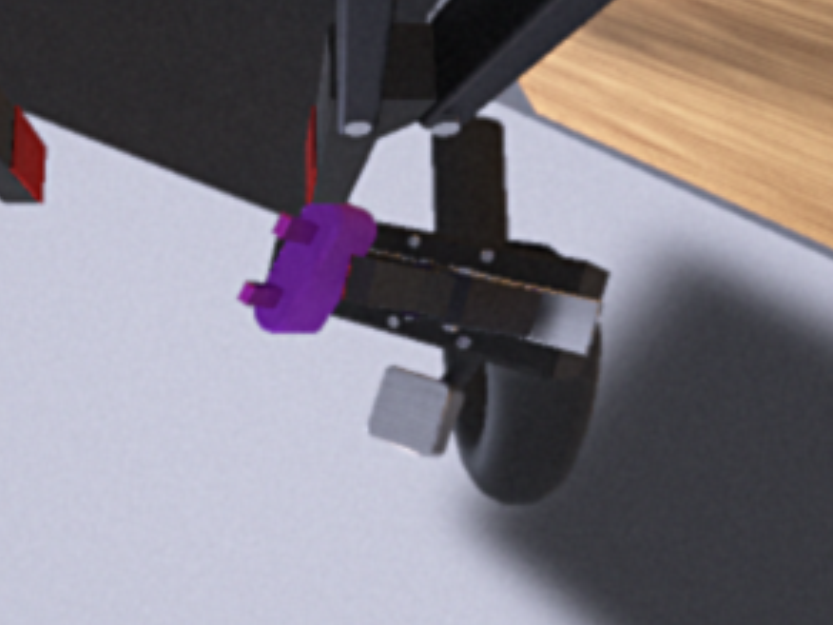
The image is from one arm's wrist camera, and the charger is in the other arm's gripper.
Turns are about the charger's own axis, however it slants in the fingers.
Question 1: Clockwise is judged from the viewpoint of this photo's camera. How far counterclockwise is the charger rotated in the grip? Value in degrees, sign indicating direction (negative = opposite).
-19

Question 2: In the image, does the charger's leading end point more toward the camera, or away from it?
toward
